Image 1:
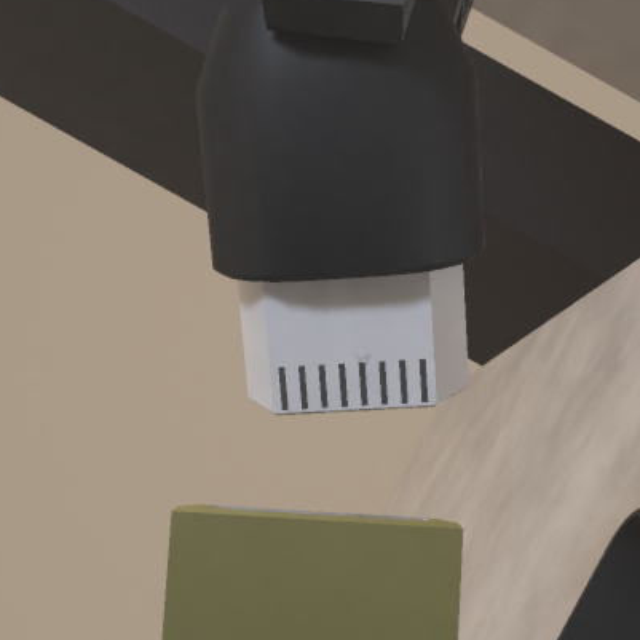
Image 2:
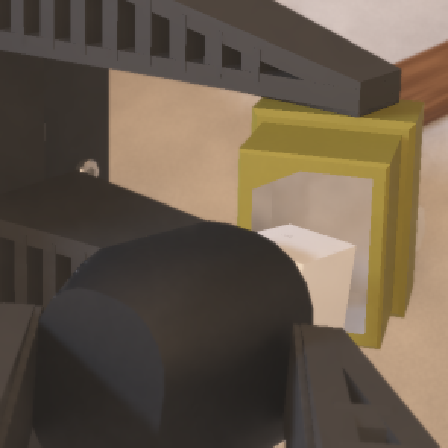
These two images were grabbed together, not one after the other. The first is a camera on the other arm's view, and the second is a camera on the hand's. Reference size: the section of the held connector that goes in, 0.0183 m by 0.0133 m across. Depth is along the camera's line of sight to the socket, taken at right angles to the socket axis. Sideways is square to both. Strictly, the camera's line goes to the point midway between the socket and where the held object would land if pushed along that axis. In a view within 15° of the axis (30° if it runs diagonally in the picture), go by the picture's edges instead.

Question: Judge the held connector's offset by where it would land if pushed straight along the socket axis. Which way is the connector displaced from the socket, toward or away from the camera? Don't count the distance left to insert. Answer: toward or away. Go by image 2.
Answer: away

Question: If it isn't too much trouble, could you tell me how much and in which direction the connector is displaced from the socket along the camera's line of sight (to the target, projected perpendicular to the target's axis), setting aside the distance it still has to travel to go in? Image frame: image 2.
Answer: 2.5 mm away from the camera

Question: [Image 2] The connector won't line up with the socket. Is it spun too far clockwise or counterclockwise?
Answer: It's spun 4° too far clockwise.

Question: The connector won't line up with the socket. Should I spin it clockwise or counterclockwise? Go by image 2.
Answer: Spin it 4° counterclockwise.
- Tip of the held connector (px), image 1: (358, 389)
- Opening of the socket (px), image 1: (318, 512)
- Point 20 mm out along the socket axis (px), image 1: (333, 275)
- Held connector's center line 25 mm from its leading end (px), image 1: (336, 84)
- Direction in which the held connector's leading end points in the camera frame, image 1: [0.07, 0.97, 0.23]
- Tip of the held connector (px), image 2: (289, 310)
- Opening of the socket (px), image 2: (308, 250)
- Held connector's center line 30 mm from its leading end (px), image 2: (103, 386)
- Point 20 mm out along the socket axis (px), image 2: (270, 325)
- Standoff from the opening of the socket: 10.4 mm
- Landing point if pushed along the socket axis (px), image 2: (307, 272)
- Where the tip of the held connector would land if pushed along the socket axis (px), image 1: (351, 514)
